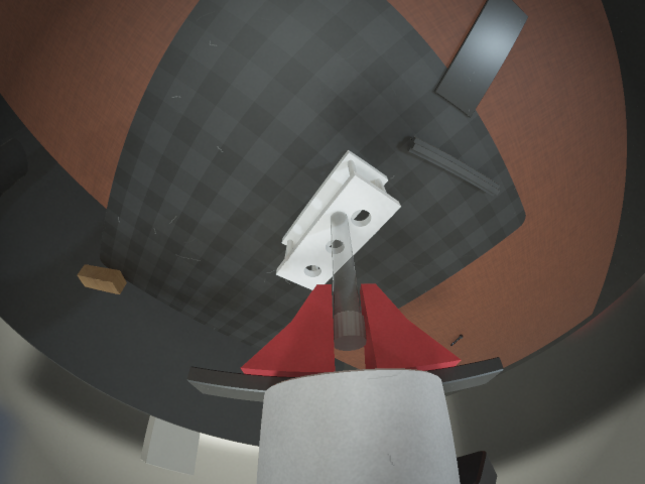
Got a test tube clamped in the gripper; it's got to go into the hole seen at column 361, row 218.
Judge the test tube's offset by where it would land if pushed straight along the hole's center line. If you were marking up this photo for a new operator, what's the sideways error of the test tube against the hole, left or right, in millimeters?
Left, 13.6 mm
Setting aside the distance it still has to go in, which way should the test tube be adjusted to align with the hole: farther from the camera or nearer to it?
Farther
